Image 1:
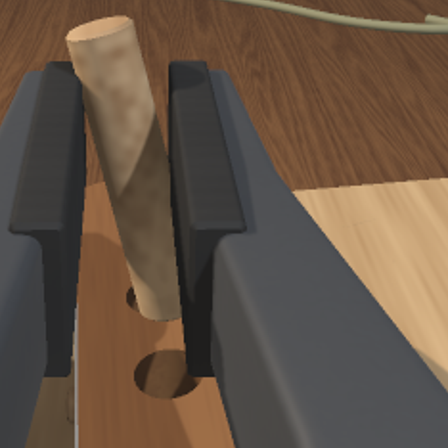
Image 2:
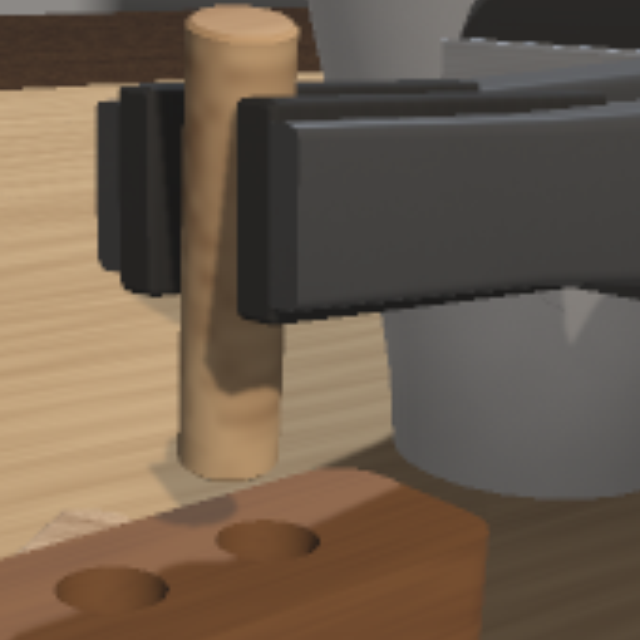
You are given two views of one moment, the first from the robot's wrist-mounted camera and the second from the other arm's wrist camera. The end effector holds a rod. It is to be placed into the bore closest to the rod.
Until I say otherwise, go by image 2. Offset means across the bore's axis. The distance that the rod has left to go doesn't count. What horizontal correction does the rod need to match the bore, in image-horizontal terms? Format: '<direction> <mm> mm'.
right 3.6 mm
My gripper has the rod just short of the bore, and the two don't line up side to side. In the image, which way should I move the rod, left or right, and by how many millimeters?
Right, 3.6 mm
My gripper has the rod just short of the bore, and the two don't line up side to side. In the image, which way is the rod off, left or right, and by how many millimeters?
Left, 3.6 mm
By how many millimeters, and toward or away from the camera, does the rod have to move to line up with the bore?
1.1 mm away from the camera.
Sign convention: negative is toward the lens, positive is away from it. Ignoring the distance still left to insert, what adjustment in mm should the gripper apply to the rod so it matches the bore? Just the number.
1.1
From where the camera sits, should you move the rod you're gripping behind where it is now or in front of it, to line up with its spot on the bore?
Behind
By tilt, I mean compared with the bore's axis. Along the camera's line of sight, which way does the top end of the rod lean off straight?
Toward the camera
